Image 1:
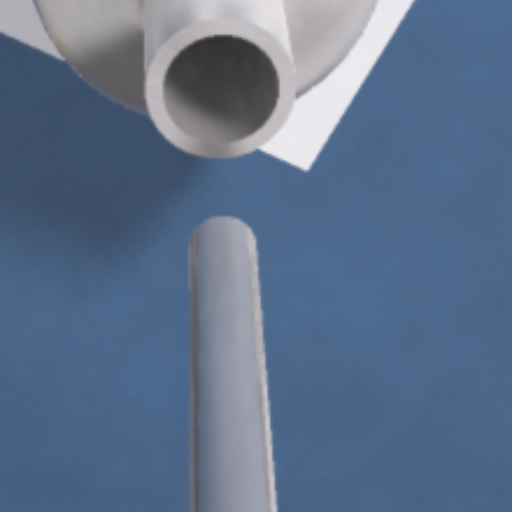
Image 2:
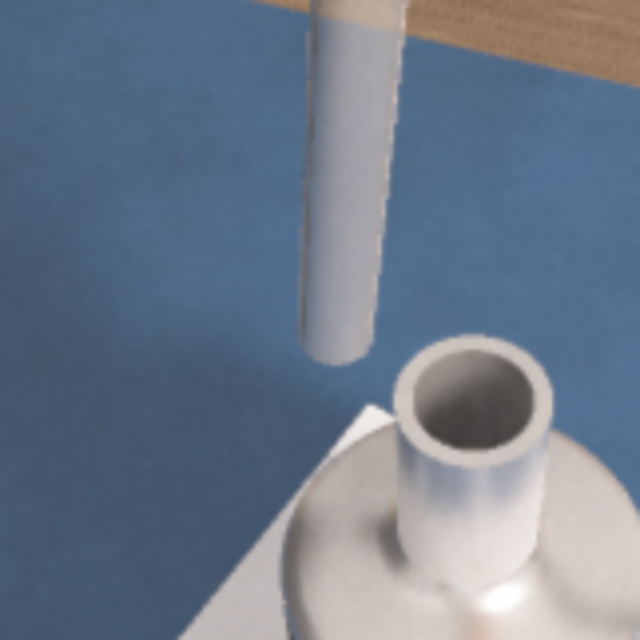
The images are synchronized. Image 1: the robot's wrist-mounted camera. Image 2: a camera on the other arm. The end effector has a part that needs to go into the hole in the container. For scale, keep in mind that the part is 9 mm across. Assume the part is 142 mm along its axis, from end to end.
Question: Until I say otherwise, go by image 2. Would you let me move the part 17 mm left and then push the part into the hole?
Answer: Not yet. That move goes the wrong way. Swing the part's rear end 5° left, pivoting on its tip. Shift the part 17 mm right. Then guide it straight in.
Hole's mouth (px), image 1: [221, 90]
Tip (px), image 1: [222, 246]
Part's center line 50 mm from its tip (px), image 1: [231, 460]
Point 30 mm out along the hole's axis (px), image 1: [233, 210]
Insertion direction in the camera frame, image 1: [-0.03, -0.68, 0.73]
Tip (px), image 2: [334, 334]
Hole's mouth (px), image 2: [473, 399]
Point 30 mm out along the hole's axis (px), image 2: [480, 242]
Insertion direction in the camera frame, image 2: [0.00, 0.50, 0.87]
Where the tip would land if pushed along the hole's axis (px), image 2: [338, 387]
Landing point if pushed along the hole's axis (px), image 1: [218, 204]
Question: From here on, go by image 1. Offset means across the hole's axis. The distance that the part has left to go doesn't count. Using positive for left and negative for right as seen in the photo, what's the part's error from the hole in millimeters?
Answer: +2 mm
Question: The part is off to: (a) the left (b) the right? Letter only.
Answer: a
